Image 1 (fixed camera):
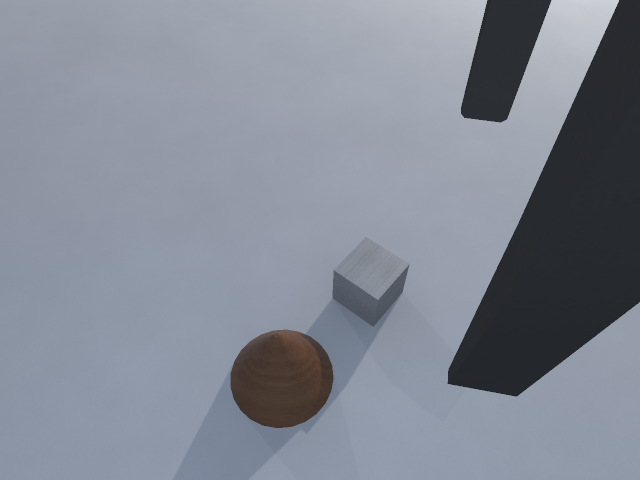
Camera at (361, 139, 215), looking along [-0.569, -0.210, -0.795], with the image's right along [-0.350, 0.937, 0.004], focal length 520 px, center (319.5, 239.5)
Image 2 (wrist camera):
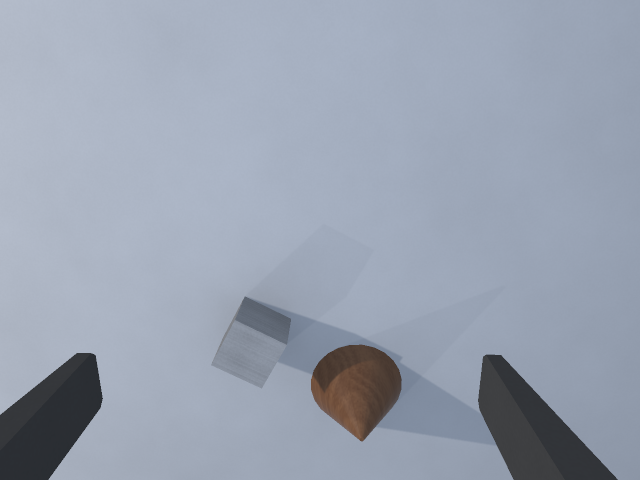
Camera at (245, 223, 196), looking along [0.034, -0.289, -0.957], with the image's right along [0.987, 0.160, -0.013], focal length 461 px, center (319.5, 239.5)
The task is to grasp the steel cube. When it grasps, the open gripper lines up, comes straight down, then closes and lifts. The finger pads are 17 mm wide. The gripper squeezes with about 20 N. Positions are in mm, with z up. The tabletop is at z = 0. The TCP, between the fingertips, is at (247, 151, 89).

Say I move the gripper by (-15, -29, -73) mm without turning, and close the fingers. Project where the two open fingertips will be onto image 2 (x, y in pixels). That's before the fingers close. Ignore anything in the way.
(141, 333) and (374, 334)

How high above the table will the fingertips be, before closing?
16 mm

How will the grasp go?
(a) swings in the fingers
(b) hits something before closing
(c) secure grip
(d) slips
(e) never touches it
c

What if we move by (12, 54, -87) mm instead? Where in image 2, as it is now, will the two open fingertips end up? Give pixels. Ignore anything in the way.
(229, 149) and (476, 149)

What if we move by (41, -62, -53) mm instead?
(253, 446) and (497, 448)

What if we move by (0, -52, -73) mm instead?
(172, 382) and (398, 383)

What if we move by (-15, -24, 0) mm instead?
(45, 441) and (407, 443)

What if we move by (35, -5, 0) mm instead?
(226, 412) and (600, 415)
